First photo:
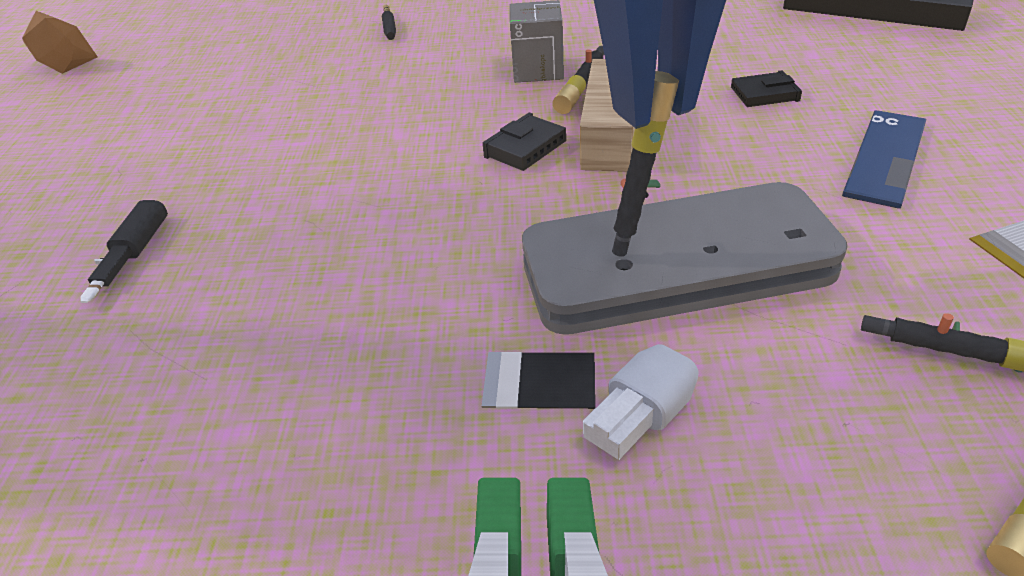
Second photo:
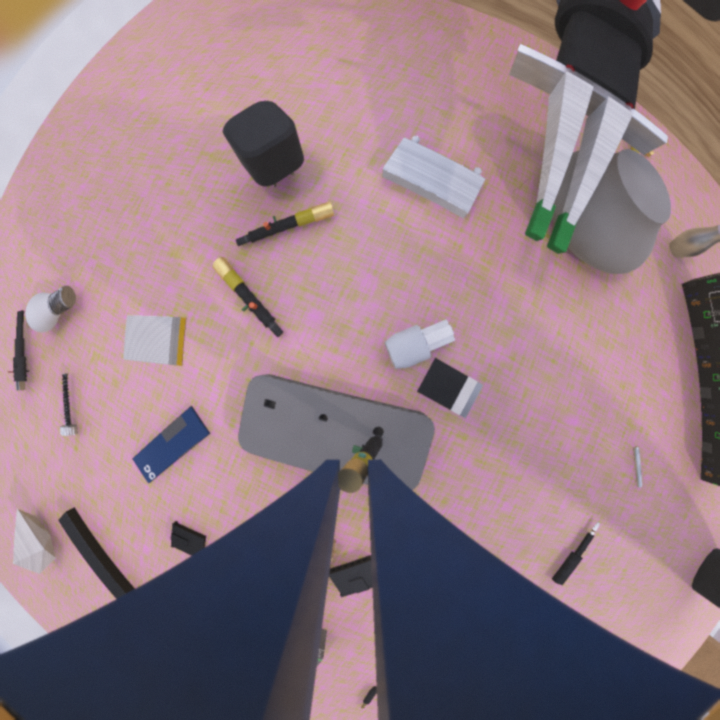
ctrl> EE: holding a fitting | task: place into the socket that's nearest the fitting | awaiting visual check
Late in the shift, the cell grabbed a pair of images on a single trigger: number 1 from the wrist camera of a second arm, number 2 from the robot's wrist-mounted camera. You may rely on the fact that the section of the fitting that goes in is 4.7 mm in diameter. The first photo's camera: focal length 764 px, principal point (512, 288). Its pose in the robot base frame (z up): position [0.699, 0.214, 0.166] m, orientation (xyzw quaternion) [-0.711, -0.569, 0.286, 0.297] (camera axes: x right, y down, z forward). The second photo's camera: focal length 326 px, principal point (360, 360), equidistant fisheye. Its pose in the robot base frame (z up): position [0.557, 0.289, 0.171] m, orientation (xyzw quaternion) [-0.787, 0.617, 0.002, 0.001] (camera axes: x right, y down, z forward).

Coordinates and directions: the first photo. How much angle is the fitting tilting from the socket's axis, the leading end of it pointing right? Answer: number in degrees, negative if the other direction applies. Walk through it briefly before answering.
Leading end at (619, 252)
50 mm back along its center line: (657, 100)
If it were straight, that would be at (623, 107)
The difference has a component of 33.6 px right
At about 3.74 px/mm, that's 33.6 / 3.74 = 9.0 mm
Its rear end leans asin(9.0 / 50) = 10° that way, so its leading end points left
Answer: -10
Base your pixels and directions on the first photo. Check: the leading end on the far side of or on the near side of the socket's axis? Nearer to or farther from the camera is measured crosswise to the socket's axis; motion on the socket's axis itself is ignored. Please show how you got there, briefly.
The first photo: leading end at (619, 252), socket at (624, 264)
The second photo: leading end at (378, 439), socket at (378, 431)
Let g be the gap along the axis, d the offset away from the first photo's camera, and s the offset to the right in the first photo
s ≈ -1.6 mm
In the first photo it looks 3.6 mm out along the axis: 0.77 g + 0.64 d = 3.6
In the second photo it looks -0.9 mm across the axis (right is positive): -0.71 d - 0.7 s = -0.9
Solving: g = 2.3 mm, d = 2.8 mm
Answer: Far side
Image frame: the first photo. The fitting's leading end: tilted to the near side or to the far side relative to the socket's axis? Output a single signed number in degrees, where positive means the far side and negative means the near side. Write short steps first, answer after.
If it were straight, the fitting would be seen about 51° from end-on
It's seen about 59° from end-on
Its rear end leans 59 - 51 = 8° to the far side, so its leading end points to the near side
Answer: -8
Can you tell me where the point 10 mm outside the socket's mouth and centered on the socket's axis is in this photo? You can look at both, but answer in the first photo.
(624, 238)
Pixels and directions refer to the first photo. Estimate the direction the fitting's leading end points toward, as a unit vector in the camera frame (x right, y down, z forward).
[-0.13, 0.81, 0.58]
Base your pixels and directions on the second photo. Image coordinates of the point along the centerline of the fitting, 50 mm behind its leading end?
(353, 474)
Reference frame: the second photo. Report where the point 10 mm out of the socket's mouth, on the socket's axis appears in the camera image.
(379, 436)
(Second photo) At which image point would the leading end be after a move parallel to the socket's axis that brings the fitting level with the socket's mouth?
(377, 438)
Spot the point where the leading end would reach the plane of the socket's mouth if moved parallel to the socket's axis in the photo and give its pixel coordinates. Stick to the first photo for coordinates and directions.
(619, 258)
